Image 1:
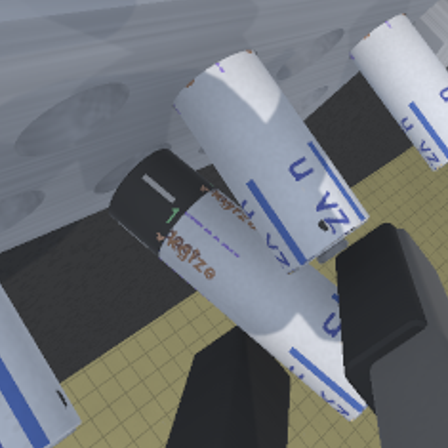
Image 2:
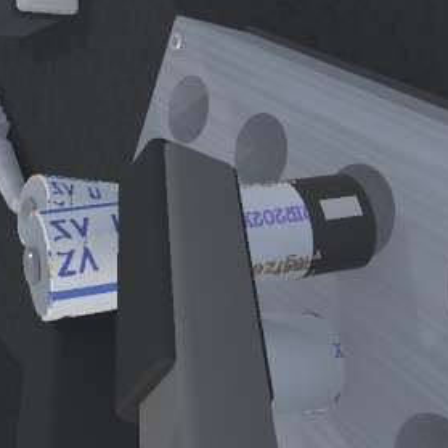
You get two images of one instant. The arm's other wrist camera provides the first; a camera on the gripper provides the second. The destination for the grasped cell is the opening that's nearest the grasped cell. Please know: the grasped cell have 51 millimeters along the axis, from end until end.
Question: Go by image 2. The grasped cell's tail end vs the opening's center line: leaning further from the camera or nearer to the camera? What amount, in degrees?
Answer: 12° further

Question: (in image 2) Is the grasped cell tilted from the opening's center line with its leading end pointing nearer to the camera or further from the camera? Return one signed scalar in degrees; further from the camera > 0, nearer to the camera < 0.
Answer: -12

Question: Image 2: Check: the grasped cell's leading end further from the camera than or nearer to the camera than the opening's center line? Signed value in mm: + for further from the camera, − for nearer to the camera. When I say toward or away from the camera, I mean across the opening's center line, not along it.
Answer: -1.0

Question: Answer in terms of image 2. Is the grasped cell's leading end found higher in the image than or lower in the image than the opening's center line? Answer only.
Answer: lower

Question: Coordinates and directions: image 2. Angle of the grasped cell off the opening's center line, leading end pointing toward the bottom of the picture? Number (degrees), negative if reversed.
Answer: -12

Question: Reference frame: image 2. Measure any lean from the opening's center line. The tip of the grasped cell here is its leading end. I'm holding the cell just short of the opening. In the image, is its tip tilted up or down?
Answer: Up
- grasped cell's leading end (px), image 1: (139, 181)
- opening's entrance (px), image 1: (133, 168)
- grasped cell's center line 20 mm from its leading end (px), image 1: (230, 257)
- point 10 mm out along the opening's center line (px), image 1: (165, 217)
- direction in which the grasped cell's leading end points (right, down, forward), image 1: [-0.78, -0.60, 0.19]
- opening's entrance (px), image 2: (357, 210)
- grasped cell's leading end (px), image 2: (349, 220)
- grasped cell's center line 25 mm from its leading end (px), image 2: (204, 240)
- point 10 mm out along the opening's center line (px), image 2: (311, 204)
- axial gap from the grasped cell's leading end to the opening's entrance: 2.8 mm
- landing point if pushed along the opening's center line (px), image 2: (361, 221)
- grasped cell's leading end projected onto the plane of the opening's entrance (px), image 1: (130, 167)

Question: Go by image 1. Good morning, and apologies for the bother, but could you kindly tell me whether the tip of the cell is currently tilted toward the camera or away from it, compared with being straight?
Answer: Away

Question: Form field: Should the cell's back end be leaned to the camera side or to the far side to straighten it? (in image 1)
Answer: The back end should be leaned 7° to the far side.
